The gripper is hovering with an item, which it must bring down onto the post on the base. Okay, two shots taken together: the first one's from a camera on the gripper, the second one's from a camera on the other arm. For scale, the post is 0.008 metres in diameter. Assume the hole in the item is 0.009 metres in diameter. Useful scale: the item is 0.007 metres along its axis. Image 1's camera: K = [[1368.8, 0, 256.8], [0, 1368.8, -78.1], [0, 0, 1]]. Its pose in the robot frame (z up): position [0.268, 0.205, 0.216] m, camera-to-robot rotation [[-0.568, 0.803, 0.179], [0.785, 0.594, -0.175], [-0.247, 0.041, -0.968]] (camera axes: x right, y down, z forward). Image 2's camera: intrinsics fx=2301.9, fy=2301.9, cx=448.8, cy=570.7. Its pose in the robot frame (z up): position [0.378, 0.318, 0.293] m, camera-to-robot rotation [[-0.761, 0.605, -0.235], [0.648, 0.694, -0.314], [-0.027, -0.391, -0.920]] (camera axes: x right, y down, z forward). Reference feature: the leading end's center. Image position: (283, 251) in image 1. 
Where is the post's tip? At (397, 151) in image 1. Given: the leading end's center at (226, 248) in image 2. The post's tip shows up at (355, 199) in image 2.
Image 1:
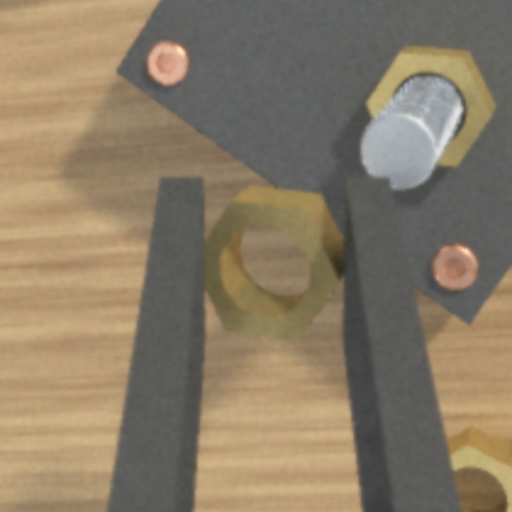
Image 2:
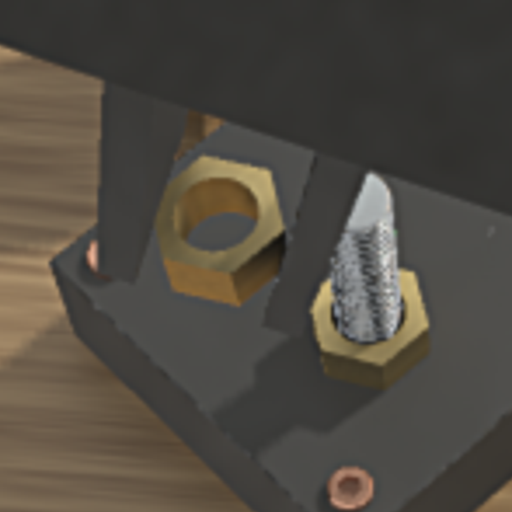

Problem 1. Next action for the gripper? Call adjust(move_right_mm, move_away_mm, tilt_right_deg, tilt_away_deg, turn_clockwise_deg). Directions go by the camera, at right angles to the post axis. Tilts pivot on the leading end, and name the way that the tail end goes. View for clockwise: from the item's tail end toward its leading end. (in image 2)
adjust(14.4, 5.0, 2, -1, 0)
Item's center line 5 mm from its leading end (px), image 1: (269, 265)
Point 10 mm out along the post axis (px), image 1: (382, 173)
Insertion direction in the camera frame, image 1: [0.25, -0.04, 0.97]
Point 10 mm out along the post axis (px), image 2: (348, 147)
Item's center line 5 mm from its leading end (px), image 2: (219, 223)
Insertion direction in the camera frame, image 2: [0.03, 0.39, 0.92]
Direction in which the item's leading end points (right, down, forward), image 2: [0.06, 0.40, 0.92]
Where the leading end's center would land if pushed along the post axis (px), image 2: (228, 260)
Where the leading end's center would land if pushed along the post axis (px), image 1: (288, 245)
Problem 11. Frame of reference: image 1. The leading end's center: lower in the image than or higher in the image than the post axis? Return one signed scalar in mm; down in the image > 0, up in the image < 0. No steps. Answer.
10.3
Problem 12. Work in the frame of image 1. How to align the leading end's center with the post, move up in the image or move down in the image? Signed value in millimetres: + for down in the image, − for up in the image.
-10.3
